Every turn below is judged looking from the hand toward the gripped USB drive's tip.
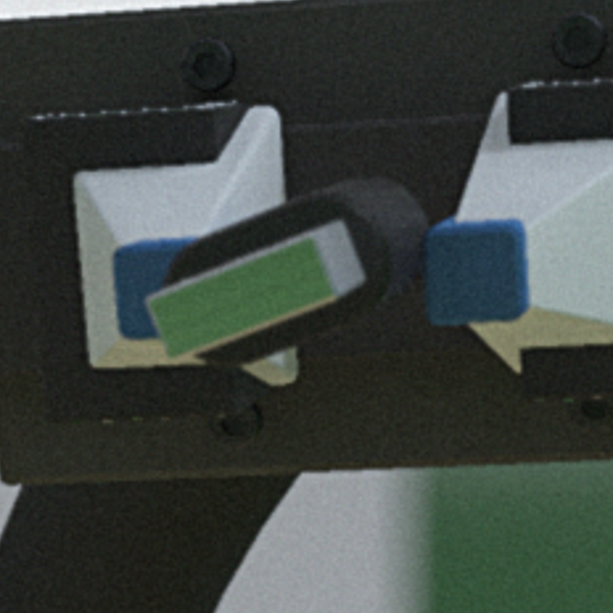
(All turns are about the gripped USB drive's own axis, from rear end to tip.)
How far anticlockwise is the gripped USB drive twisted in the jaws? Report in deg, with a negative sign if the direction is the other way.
-18
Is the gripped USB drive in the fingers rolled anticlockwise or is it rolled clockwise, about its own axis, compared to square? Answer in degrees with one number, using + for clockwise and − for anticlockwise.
18
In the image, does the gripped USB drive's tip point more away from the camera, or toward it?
toward
